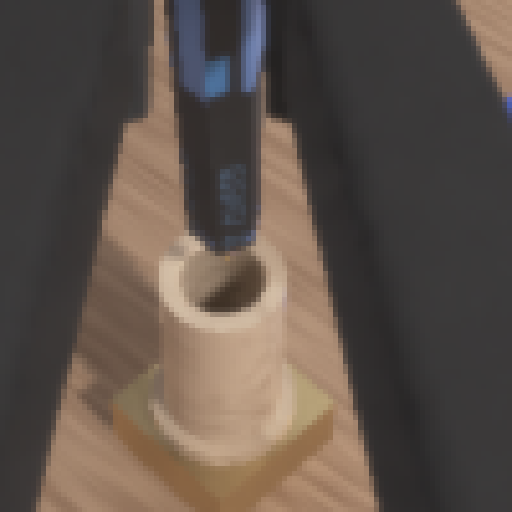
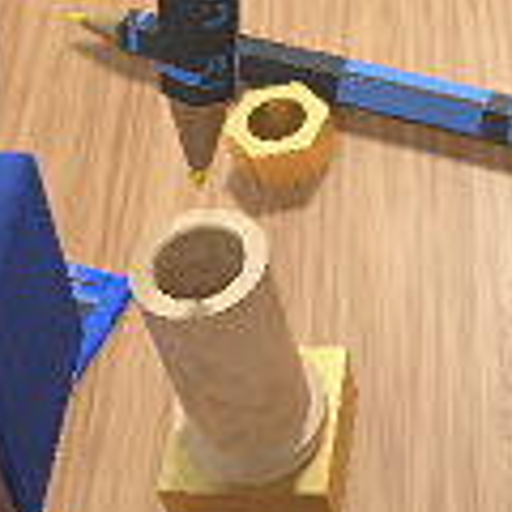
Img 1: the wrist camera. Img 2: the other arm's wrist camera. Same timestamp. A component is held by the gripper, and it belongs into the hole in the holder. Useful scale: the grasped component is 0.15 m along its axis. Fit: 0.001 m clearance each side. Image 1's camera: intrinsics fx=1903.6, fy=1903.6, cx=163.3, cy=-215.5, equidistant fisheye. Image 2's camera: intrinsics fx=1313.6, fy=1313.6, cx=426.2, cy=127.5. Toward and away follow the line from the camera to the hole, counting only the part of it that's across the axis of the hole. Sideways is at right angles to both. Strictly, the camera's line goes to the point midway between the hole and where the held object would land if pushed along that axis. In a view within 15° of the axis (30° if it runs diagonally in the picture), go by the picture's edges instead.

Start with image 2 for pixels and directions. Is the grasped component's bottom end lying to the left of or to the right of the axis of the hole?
right
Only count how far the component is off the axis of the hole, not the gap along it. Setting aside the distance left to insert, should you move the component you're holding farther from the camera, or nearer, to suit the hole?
Nearer
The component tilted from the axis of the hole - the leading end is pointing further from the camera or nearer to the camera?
nearer
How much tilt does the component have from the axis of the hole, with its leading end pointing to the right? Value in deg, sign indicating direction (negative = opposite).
-15
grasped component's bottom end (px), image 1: (226, 257)
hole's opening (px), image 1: (222, 277)
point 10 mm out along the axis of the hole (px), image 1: (222, 233)
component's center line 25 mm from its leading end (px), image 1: (223, 189)
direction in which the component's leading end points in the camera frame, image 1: [0.04, 0.53, 0.85]
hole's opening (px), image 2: (197, 261)
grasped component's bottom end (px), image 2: (199, 188)
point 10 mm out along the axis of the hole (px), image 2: (177, 205)
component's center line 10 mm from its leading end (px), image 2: (199, 116)
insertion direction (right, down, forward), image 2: [0.11, 0.70, 0.70]
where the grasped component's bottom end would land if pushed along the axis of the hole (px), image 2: (217, 243)
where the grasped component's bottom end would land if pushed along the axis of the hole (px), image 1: (226, 298)
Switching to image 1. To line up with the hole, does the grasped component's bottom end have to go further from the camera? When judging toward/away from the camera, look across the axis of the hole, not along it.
yes
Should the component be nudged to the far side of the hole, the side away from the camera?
Yes
